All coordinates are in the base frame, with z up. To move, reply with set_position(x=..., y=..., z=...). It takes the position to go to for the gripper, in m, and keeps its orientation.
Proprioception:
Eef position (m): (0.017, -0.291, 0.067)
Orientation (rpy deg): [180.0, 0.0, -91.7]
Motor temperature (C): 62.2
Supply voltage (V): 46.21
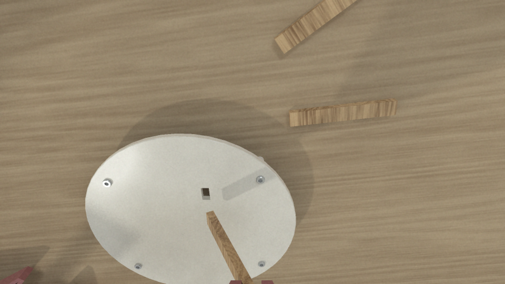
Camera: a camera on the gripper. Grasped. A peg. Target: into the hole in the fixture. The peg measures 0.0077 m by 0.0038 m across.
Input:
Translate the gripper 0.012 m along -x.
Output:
set_position(x=0.005, y=-0.291, z=0.067)

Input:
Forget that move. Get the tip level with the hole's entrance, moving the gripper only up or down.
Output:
set_position(x=0.017, y=-0.291, z=0.057)
